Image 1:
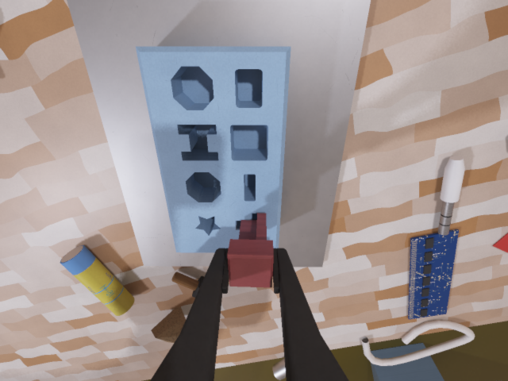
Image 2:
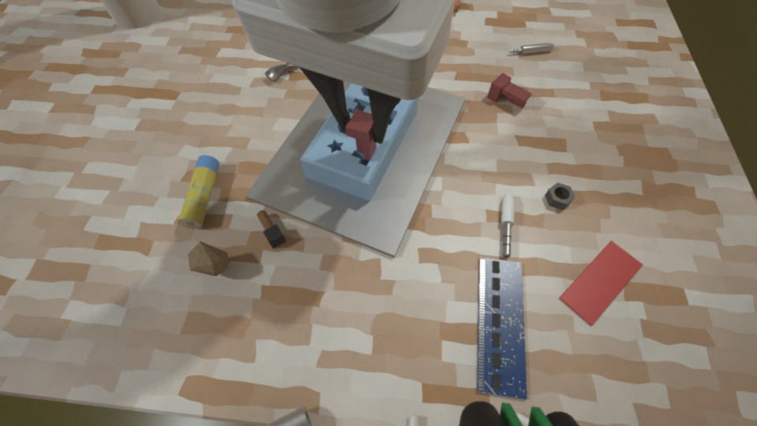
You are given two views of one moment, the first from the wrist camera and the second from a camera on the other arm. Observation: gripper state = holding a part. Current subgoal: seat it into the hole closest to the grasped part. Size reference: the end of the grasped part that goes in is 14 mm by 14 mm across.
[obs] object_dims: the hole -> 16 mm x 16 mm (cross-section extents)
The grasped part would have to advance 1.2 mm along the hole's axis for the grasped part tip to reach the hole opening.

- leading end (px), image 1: (253, 222)
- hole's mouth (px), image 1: (250, 225)
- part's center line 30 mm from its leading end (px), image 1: (251, 260)
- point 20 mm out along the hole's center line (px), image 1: (249, 249)
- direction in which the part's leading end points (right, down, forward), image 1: [0.04, -0.49, 0.87]
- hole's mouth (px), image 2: (361, 155)
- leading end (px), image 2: (365, 152)
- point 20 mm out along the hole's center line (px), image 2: (360, 139)
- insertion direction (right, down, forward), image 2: [0.01, 0.49, 0.87]
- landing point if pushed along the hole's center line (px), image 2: (365, 153)
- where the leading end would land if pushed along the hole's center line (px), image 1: (253, 221)
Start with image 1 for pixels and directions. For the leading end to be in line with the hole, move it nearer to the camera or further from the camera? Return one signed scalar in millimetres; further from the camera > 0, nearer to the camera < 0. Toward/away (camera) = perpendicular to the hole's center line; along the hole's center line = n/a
3
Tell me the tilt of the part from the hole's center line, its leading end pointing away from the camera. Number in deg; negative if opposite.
0
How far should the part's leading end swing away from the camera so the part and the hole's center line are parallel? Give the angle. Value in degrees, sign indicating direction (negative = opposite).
0
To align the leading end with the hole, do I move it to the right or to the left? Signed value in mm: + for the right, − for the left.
-2
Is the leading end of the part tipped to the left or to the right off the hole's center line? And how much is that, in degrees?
right, 2 degrees
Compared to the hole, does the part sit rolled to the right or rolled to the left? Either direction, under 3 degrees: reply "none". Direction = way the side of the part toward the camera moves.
none
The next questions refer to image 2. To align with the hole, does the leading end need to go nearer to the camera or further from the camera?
nearer
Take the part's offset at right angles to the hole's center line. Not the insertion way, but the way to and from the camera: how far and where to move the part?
2 mm closer to the camera
